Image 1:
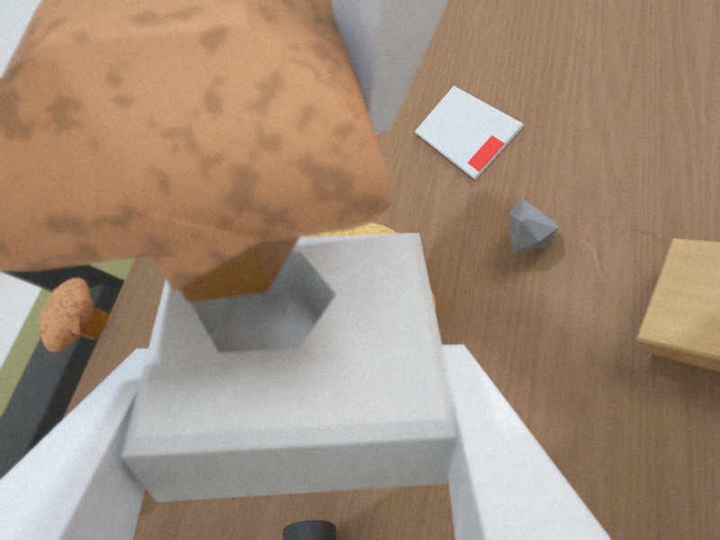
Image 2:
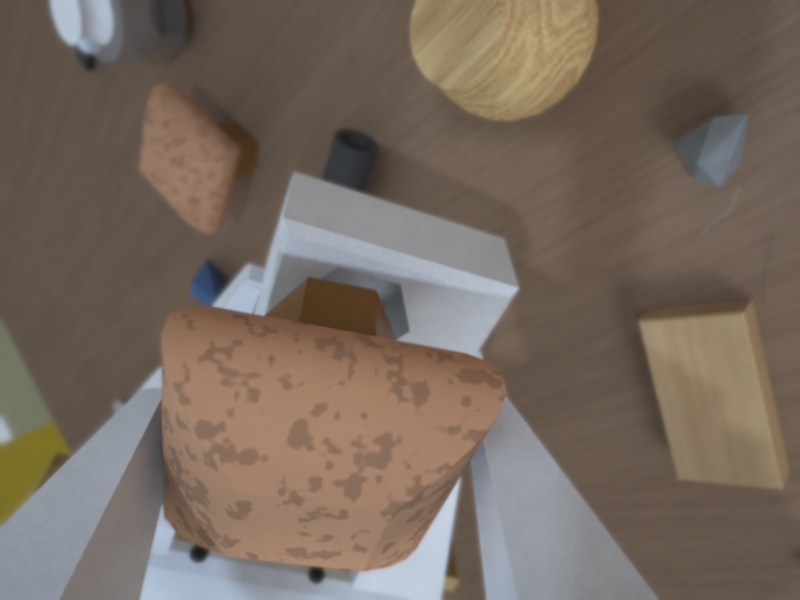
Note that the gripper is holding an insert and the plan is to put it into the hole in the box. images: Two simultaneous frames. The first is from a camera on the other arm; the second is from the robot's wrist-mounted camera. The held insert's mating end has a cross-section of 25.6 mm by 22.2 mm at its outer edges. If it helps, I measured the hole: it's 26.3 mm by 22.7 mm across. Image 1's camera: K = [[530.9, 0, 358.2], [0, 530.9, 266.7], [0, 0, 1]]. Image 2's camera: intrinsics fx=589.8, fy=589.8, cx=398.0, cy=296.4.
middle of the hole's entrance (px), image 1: (263, 298)
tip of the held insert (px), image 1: (228, 249)
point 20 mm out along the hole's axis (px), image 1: (245, 214)
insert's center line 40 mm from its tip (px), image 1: (159, 17)
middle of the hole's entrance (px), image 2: (351, 316)
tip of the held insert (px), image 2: (331, 323)
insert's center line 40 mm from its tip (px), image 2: (308, 520)
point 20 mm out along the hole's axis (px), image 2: (348, 388)
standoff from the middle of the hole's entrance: 8.5 mm
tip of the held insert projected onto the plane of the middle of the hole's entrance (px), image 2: (334, 295)
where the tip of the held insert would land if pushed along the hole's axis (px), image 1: (236, 282)
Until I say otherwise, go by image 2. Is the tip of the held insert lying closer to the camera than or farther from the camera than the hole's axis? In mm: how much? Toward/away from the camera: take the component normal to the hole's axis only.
closer, 5.3 mm
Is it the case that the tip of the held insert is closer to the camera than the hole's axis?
yes
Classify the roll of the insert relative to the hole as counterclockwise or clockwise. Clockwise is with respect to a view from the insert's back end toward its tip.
counterclockwise
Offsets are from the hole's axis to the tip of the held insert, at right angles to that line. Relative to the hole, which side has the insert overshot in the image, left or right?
Left
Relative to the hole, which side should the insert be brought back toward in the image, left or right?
Right
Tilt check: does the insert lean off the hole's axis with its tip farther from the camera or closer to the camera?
closer
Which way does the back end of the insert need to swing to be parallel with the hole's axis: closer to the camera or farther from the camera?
closer
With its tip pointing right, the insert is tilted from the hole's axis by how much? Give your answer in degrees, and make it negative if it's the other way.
+1
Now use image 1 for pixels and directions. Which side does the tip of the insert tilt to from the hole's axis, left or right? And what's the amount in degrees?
right, 1°
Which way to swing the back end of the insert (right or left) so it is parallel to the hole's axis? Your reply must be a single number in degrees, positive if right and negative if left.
+1
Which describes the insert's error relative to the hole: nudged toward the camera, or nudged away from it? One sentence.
It's nudged away from the camera.
